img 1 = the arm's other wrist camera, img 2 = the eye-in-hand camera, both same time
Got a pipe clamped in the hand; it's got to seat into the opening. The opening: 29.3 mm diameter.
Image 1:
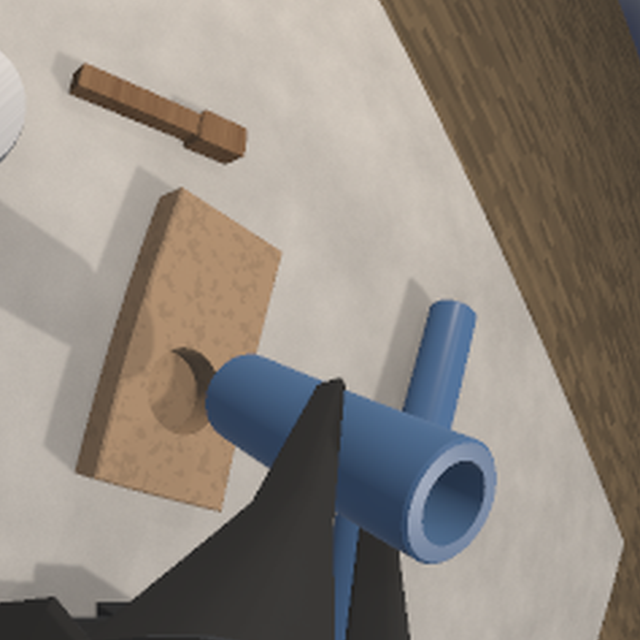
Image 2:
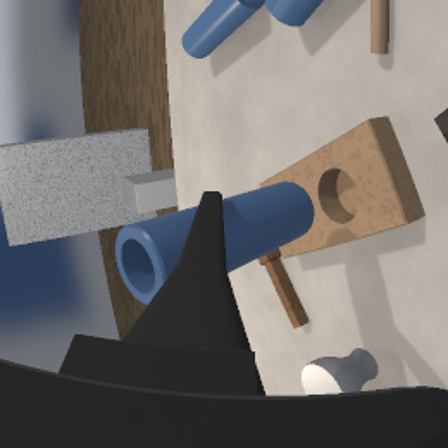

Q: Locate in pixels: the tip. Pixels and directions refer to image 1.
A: [246, 398]
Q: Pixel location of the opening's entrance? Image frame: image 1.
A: [184, 391]
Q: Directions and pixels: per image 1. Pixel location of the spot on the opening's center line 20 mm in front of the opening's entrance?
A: [219, 391]
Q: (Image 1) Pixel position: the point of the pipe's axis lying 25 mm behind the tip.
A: [291, 423]
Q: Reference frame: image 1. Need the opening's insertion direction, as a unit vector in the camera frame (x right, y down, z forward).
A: [-0.80, 0.11, 0.59]
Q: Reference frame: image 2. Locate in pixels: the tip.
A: [288, 210]
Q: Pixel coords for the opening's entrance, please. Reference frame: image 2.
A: [337, 196]
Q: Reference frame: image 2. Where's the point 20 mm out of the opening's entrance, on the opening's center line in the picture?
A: [308, 204]
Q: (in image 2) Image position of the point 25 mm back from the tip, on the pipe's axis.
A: [254, 223]
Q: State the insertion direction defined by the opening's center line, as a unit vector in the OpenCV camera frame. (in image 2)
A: [0.84, -0.12, 0.53]
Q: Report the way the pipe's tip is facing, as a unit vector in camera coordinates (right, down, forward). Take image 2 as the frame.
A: [0.65, -0.08, 0.76]
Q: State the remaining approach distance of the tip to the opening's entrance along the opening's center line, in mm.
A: 33.9 mm
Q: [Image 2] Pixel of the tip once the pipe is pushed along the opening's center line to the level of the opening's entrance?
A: [339, 194]
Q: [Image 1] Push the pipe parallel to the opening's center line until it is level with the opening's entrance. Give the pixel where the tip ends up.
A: [183, 397]
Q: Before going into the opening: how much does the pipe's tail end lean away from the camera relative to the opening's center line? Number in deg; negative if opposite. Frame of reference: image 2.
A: -16.8
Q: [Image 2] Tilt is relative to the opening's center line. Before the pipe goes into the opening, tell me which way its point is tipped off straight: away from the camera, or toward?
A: Away
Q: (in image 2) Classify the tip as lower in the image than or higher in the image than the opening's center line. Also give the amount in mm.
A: 0.3 mm higher
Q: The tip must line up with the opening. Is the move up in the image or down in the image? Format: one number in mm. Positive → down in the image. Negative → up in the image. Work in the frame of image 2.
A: 0.3
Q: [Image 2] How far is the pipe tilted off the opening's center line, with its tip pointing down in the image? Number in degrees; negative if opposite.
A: -3.6
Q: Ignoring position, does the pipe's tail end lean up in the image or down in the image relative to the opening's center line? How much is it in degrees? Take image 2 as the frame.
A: 3.6° down
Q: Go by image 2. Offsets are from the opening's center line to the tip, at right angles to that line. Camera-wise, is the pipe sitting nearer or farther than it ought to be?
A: nearer
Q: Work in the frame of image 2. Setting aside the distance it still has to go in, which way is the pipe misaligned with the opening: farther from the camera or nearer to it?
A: Nearer
